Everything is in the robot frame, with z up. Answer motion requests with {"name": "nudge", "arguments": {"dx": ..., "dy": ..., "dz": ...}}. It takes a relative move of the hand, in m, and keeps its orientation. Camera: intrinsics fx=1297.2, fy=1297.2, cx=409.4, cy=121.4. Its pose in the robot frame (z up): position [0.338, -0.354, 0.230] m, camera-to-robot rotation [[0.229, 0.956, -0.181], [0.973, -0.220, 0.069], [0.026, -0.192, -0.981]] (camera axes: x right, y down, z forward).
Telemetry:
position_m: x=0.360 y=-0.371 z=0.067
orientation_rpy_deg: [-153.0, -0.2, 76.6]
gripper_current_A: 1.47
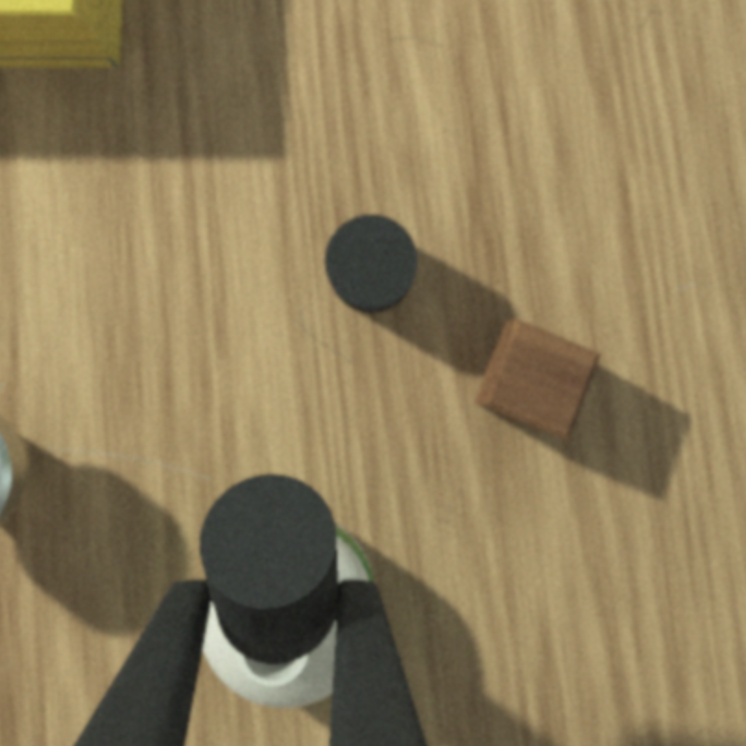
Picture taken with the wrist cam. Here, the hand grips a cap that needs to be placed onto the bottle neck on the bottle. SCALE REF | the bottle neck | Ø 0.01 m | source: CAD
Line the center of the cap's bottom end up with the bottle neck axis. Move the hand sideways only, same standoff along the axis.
{"name": "nudge", "arguments": {"dx": 0.008, "dy": -0.004, "dz": 0.000}}
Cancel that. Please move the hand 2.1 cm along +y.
{"name": "nudge", "arguments": {"dx": 0.000, "dy": 0.021, "dz": 0.000}}
